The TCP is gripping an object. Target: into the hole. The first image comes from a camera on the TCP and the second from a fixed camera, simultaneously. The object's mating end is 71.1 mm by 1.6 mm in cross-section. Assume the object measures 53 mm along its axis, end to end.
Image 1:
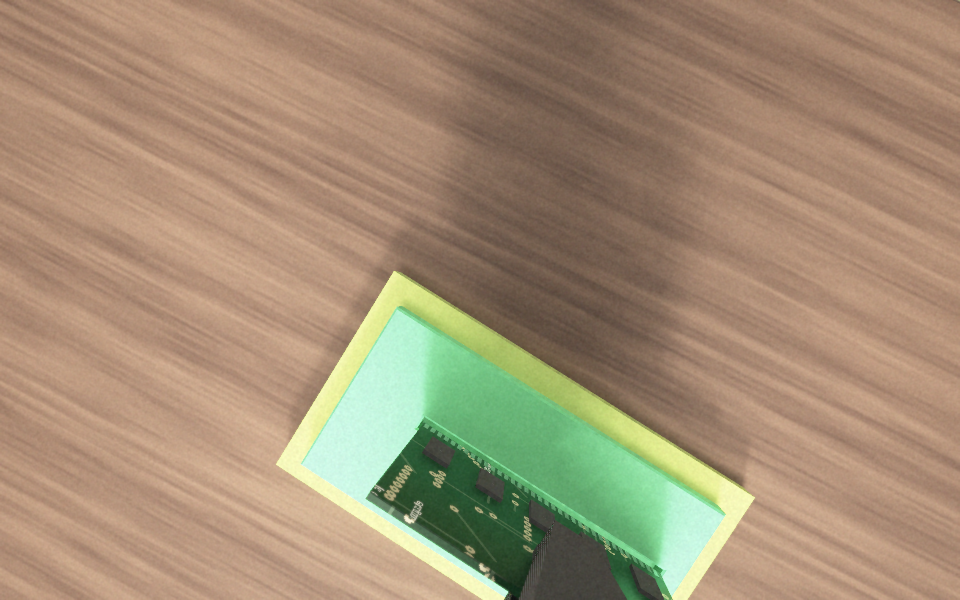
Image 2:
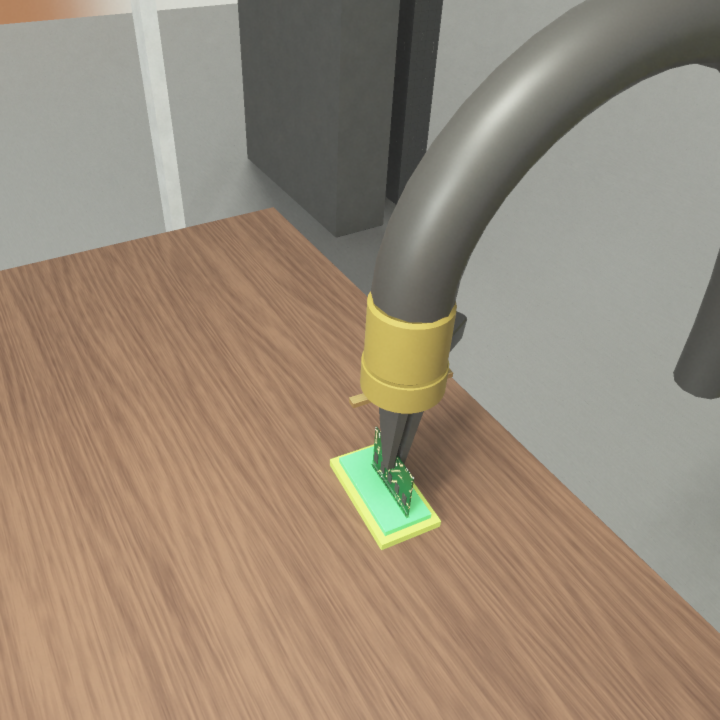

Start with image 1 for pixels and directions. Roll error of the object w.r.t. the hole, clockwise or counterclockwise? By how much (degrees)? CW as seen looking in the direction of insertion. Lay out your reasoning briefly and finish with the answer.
Across its leading end, its midline runs from x=427, y=427 to x=653, y=572
Matched to the hole, that would run from x=427, y=427 to x=653, y=572
So it's rolled about 0°
=> 0 degrees

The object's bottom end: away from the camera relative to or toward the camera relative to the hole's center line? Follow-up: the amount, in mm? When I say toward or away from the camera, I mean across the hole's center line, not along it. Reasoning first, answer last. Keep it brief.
Image 1: leading end at x=539, y=499, hole at x=538, y=498
Image 2: leading end at x=389, y=488, hole at x=389, y=489
Let g be the gap along the axis, d the offset away from image 1's camera, and s the offset to the right in image 1
s ≈ 0.1 mm
In image 1 it looks 0.2 mm out along the axis: 0.33 g + 0.94 d = 0.2
In image 2 it looks 0.9 mm out along the axis: 0.64 g - 0.72 d - 0.28 s = 0.9
Solving: g = 1.2 mm, d = -0.2 mm
=> 0.2 mm toward
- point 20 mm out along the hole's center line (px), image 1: x=540, y=529
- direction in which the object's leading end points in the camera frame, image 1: [0.07, -0.02, 1.00]
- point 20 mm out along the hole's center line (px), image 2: x=391, y=475
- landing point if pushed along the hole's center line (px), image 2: x=389, y=489
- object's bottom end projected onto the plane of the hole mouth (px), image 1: x=539, y=497
